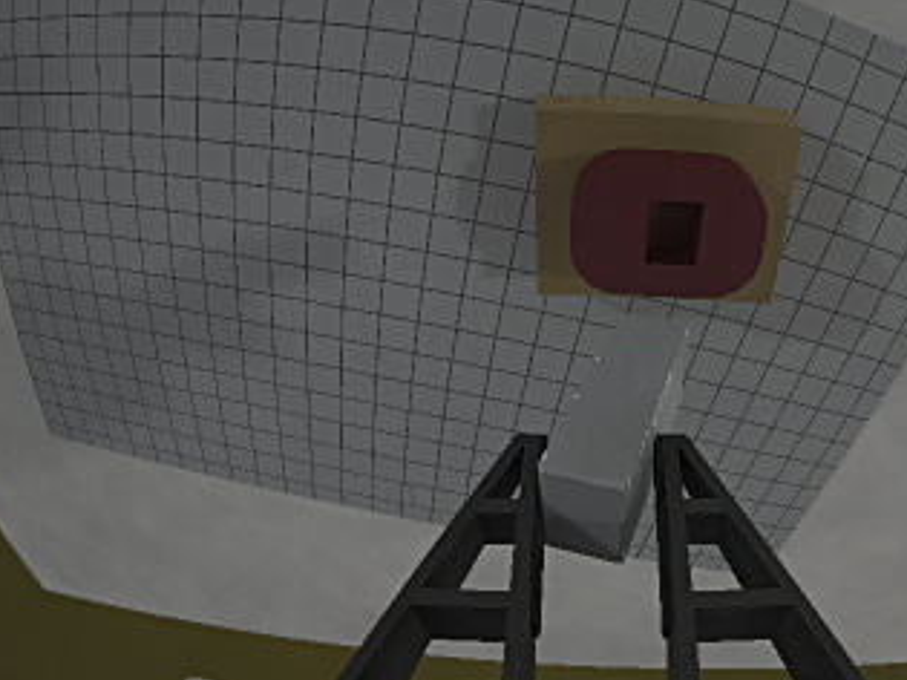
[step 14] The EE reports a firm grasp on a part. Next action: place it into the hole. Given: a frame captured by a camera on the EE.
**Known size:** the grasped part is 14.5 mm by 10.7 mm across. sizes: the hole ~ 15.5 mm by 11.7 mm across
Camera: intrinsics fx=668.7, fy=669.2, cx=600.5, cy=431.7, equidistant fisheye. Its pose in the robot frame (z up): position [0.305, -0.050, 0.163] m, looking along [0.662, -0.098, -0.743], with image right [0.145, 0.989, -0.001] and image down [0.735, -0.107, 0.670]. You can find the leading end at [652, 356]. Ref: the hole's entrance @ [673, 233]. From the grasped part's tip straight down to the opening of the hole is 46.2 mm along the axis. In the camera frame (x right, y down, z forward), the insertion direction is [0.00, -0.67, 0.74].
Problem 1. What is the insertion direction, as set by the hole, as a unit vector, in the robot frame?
[0.00, 0.00, -1.00]
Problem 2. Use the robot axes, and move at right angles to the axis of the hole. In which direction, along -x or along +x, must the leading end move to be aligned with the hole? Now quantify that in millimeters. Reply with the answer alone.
+x, 1 mm
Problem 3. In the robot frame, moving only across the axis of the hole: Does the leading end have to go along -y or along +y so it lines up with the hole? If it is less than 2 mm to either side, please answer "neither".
+y
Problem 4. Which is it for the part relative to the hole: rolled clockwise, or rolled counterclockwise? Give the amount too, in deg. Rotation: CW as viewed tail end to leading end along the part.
Counterclockwise, 2°
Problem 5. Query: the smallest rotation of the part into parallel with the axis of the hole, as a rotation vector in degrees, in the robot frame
[-17, 3, 0]
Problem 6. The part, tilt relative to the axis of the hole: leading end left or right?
Right
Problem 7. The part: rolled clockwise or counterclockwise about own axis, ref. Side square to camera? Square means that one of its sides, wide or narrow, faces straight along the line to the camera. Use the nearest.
Counterclockwise
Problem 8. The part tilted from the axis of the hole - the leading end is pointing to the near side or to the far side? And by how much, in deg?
Far side, 4°
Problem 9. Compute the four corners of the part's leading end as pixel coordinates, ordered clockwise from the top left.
[624, 315], [685, 325], [679, 395], [622, 384]
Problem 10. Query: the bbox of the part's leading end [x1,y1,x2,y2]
[622, 315, 685, 395]
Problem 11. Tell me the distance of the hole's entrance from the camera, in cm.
14.8 cm
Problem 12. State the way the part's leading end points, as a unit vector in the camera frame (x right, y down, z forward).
[0.29, -0.63, 0.72]
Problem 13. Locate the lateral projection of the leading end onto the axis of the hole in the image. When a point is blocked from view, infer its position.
[699, 355]
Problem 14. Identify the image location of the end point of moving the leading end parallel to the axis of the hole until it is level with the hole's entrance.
[639, 233]
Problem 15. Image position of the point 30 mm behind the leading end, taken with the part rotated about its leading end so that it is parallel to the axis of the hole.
[666, 494]
